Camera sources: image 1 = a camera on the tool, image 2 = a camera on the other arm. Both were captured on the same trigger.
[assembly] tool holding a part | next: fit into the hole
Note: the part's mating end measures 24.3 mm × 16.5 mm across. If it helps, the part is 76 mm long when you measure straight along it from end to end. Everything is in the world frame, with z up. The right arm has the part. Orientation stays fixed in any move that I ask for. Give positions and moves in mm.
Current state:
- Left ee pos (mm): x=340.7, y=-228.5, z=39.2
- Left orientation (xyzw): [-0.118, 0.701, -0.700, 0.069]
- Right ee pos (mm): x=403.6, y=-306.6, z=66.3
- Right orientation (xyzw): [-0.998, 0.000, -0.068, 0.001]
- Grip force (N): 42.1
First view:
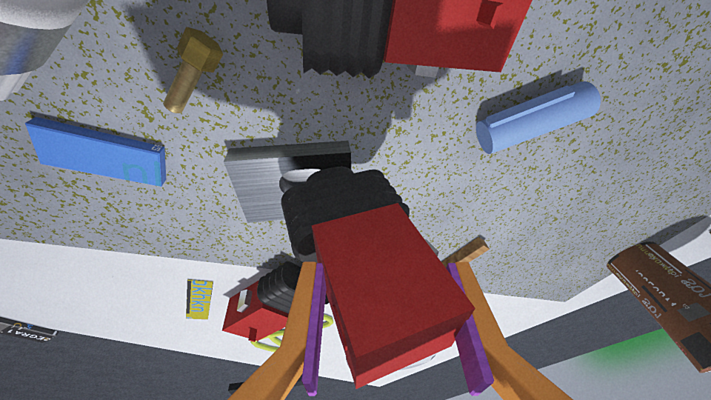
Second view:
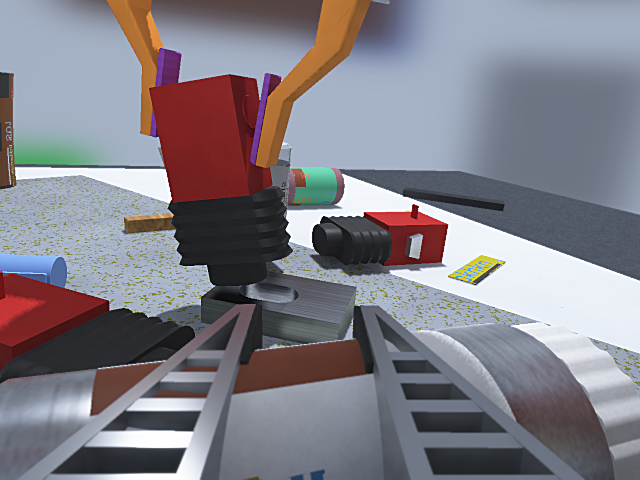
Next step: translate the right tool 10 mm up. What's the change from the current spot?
x=0.0, y=0.0, z=10.0
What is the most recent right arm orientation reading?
[-0.998, 0.000, -0.068, 0.001]
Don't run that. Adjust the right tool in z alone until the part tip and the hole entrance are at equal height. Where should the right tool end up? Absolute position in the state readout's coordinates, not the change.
x=403.6, y=-306.6, z=61.4
